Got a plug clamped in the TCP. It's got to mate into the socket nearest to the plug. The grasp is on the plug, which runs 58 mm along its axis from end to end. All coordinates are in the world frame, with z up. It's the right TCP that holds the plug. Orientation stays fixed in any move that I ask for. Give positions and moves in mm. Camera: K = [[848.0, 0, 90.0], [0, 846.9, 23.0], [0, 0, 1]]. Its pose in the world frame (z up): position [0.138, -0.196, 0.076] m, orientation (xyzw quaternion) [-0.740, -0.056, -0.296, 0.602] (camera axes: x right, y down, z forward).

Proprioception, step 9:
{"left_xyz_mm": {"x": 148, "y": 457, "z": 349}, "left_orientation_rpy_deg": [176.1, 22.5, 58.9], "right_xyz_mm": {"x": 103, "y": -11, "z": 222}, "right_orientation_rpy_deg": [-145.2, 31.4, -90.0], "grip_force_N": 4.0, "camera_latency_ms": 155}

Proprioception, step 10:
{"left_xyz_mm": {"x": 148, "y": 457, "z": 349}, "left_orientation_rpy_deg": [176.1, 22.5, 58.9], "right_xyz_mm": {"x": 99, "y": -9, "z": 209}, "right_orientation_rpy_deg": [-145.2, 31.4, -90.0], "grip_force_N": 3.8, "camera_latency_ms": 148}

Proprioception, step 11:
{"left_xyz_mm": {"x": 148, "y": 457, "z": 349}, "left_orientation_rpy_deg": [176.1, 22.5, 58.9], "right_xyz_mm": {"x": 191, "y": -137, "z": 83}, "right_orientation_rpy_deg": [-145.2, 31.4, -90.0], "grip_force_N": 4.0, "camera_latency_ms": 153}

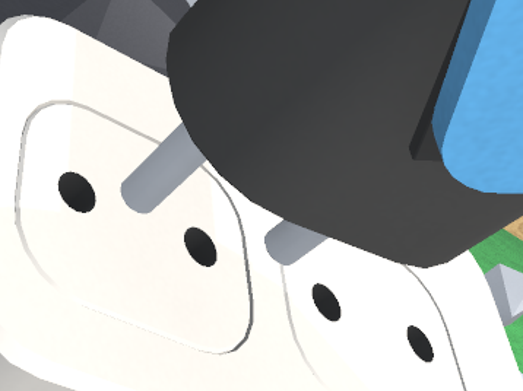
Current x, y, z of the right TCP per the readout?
{"x": 191, "y": -137, "z": 83}
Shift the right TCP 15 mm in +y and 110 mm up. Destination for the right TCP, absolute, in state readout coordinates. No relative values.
{"x": 191, "y": -122, "z": 193}
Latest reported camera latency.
153 ms
